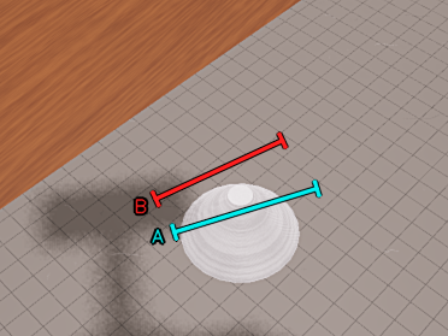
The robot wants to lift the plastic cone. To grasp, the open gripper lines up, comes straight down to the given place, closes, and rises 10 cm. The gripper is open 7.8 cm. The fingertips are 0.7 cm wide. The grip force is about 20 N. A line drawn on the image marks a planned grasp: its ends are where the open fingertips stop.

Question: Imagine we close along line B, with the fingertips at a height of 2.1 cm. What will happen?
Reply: The fingers miss it, and close on air.
